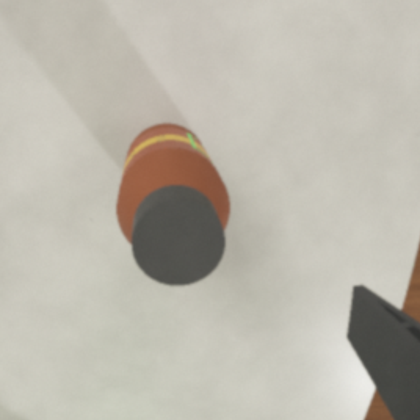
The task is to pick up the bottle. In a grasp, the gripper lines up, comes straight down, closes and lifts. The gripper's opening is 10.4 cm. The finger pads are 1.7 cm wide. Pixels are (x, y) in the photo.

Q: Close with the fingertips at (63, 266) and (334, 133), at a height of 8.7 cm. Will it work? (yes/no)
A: yes
